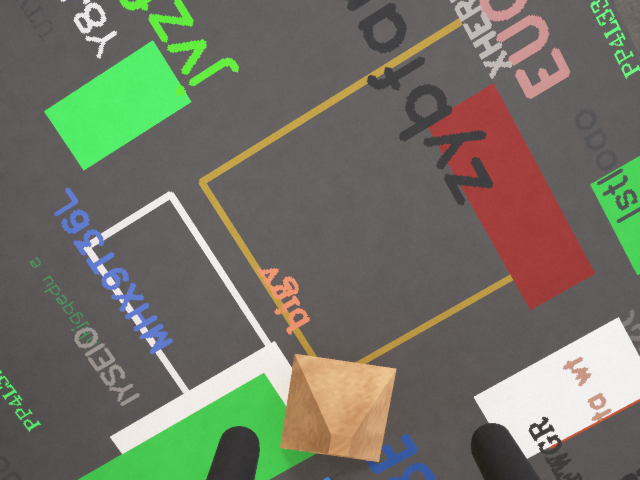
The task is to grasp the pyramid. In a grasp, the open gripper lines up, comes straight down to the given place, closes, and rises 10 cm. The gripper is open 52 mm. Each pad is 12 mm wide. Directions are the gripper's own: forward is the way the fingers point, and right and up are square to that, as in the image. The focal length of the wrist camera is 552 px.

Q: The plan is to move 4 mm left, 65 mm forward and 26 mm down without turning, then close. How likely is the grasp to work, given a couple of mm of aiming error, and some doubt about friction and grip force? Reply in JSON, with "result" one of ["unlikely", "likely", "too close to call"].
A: {"result": "too close to call"}

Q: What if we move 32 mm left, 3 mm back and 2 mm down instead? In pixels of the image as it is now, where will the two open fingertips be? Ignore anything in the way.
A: (125, 461) and (340, 459)

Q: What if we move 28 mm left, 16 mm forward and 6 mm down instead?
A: (166, 437) and (354, 435)
